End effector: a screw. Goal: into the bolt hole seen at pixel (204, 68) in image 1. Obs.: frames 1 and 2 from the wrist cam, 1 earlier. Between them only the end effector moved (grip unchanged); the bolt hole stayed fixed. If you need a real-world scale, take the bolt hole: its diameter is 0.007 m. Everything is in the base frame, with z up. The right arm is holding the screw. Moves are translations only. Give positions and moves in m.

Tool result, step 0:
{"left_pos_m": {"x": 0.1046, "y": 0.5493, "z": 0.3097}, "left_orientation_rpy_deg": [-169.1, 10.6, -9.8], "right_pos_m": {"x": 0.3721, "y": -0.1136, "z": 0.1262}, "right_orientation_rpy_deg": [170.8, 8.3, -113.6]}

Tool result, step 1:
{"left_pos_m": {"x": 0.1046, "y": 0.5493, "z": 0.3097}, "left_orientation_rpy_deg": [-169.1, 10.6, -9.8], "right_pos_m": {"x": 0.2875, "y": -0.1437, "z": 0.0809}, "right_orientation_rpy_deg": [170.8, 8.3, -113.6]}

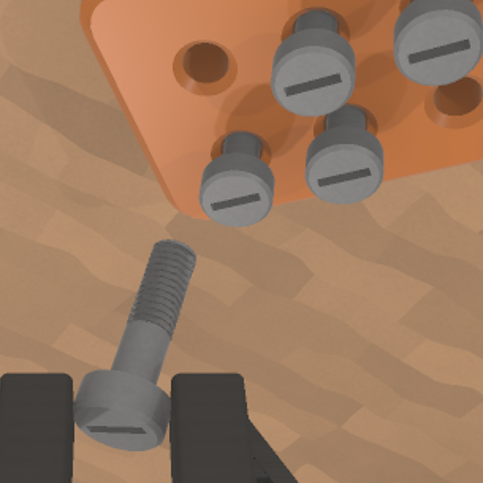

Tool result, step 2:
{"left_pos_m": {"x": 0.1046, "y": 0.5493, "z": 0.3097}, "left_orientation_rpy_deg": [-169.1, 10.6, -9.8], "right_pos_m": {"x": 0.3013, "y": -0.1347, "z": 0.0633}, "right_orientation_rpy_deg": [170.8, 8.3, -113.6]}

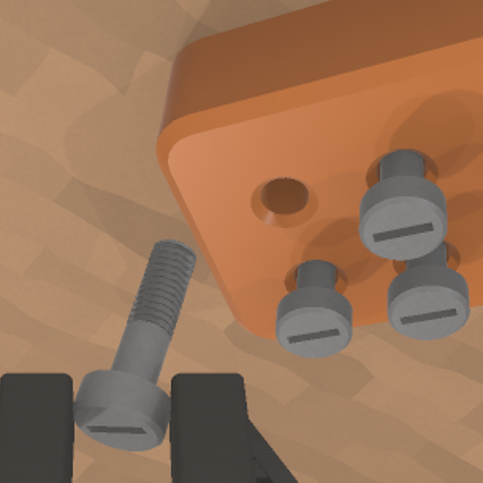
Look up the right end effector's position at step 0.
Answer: {"x": 0.3721, "y": -0.1136, "z": 0.1262}
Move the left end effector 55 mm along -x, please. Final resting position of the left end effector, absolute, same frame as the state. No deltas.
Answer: {"x": 0.0496, "y": 0.5493, "z": 0.3097}
